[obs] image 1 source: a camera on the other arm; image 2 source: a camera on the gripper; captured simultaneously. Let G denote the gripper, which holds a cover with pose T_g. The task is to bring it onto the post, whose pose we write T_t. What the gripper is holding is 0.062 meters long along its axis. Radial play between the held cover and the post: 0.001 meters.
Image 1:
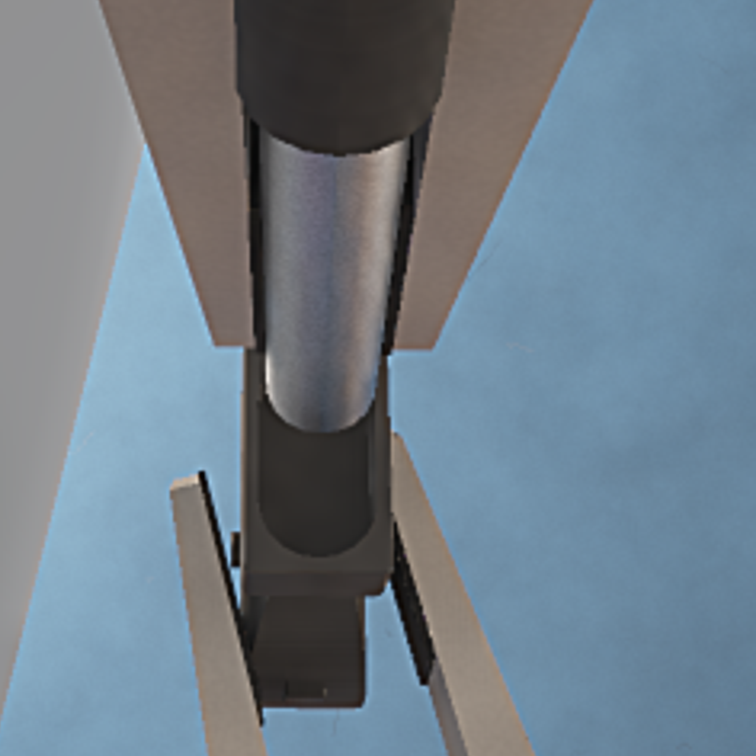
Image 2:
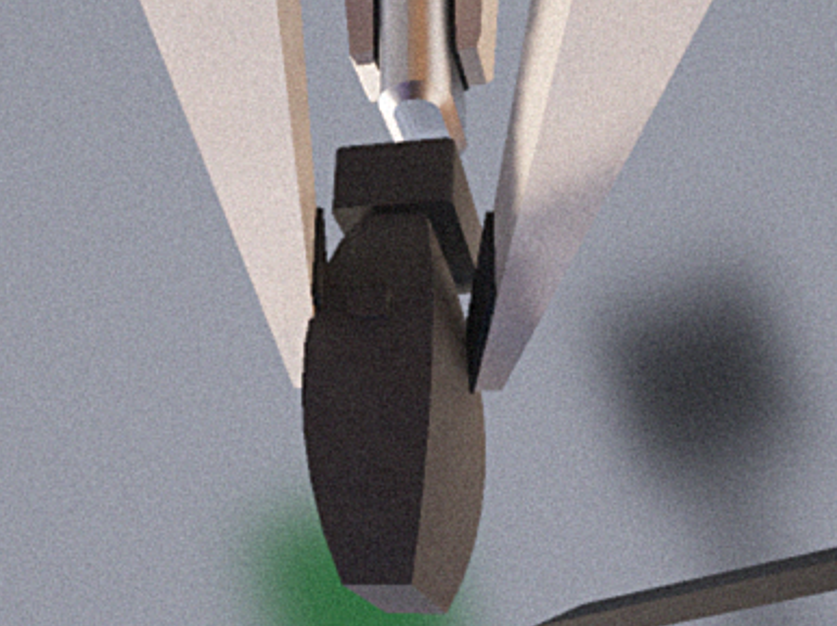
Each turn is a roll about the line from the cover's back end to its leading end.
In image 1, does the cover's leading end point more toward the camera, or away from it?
toward

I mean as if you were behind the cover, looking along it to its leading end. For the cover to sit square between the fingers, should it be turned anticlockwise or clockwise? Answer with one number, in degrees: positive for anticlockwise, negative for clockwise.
-13.9
